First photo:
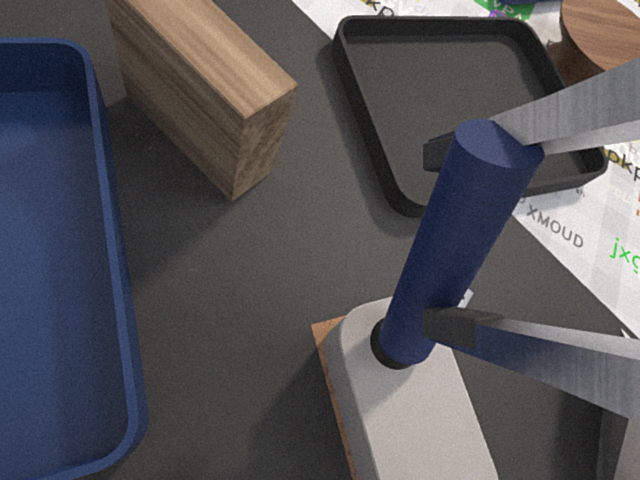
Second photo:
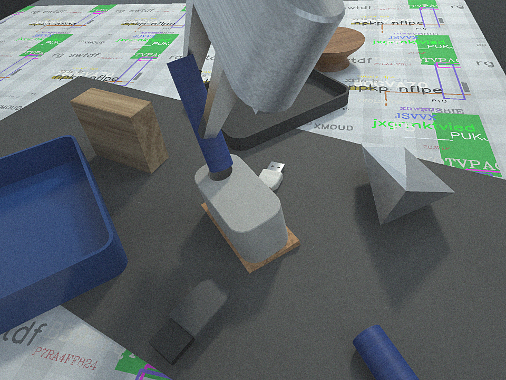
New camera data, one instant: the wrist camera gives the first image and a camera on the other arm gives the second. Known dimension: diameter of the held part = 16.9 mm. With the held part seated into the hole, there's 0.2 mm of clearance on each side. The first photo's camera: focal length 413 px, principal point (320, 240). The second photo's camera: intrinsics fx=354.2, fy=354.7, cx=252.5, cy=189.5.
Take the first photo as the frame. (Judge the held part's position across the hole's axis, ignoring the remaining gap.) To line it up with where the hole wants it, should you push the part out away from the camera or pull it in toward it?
Pull in
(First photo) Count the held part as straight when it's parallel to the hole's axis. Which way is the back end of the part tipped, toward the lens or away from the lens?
Away from the lens
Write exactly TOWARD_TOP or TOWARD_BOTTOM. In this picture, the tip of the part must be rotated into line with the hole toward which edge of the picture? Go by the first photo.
TOWARD_TOP
